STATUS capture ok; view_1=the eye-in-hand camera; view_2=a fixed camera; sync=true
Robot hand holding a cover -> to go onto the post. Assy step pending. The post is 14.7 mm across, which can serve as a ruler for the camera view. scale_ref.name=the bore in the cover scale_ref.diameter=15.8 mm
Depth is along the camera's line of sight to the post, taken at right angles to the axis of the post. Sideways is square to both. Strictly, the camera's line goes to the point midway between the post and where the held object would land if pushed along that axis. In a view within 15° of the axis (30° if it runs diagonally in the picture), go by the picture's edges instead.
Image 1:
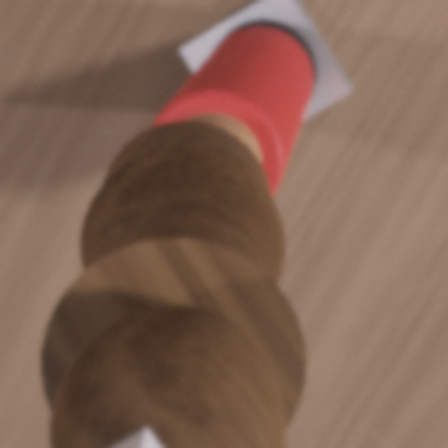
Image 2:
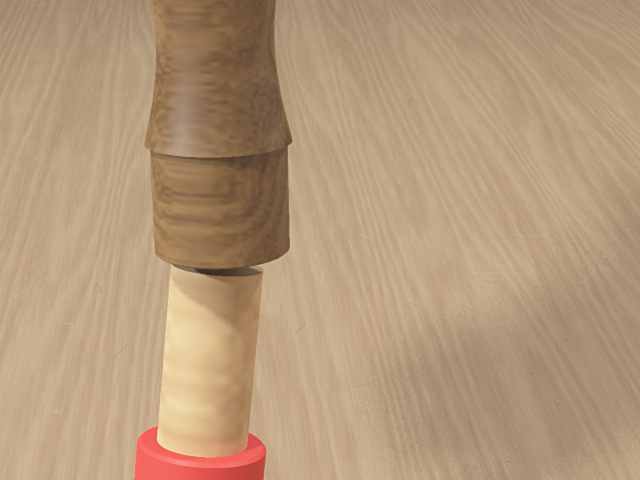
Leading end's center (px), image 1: x=186, y=202
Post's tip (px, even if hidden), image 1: x=176, y=222
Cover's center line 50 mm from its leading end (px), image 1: x=173, y=376
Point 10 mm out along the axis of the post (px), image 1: x=161, y=249
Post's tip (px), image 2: x=217, y=266
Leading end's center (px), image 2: x=222, y=249
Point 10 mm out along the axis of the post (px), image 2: x=222, y=204
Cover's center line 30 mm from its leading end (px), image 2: x=215, y=56
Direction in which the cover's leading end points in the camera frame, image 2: [0.01, 0.96, 0.28]
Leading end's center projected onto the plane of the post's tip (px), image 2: x=220, y=272
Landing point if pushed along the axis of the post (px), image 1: x=191, y=193
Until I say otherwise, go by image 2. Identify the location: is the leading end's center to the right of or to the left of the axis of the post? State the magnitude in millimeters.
Right, 1 mm
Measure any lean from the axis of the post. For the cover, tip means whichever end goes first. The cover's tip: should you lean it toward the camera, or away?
toward
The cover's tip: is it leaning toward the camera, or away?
away
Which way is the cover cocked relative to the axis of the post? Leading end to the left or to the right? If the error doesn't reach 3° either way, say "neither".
Right
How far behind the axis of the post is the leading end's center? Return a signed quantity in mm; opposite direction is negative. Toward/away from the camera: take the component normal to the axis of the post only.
-4
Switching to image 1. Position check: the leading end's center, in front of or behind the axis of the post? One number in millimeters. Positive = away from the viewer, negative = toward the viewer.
-4
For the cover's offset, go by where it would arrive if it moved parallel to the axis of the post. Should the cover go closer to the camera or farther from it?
Farther
